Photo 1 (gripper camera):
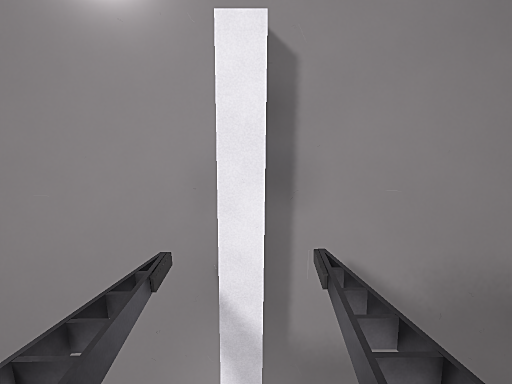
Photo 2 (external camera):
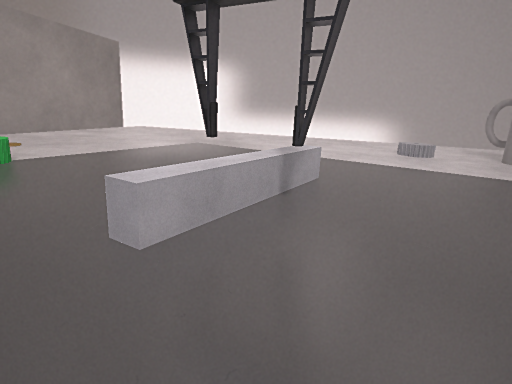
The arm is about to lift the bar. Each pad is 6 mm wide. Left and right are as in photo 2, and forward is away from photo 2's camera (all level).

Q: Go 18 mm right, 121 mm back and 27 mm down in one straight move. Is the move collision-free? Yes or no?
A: No
